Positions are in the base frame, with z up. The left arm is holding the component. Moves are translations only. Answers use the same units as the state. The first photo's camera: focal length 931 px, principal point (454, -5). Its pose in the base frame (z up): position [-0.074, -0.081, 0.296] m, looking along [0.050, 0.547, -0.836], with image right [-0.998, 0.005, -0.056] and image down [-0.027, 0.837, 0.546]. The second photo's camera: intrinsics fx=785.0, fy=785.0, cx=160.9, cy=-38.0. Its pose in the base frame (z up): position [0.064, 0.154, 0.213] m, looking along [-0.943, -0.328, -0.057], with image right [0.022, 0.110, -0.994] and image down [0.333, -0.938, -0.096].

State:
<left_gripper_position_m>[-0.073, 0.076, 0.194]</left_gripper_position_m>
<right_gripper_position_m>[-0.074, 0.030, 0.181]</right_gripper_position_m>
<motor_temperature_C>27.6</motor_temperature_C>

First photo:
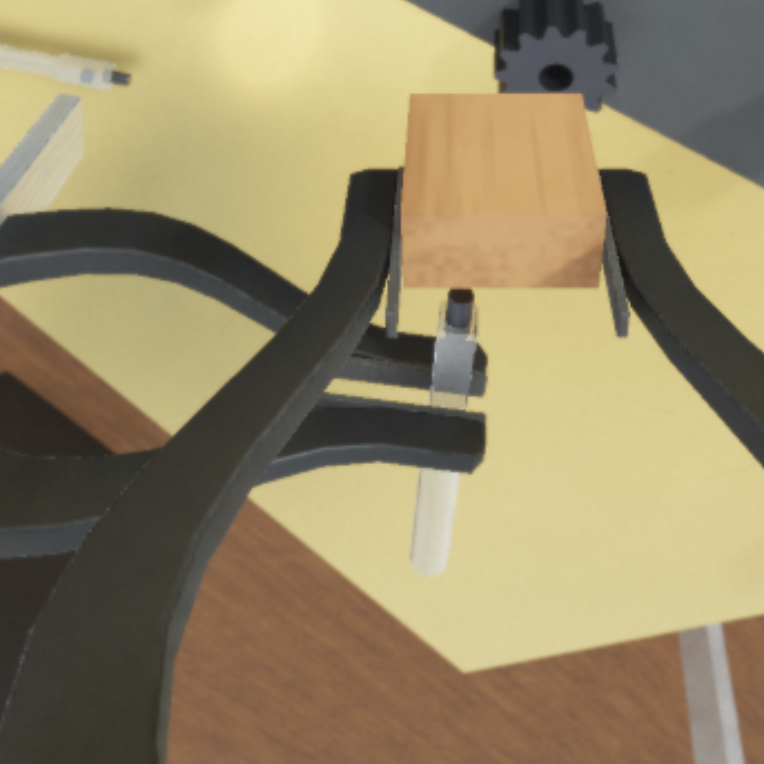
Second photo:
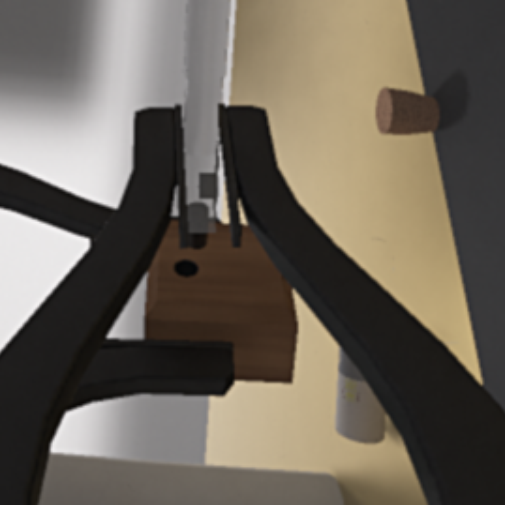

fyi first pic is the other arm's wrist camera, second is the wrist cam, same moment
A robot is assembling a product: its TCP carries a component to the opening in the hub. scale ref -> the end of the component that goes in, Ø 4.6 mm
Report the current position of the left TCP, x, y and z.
[-0.073, 0.076, 0.194]
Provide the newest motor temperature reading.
27.6 C
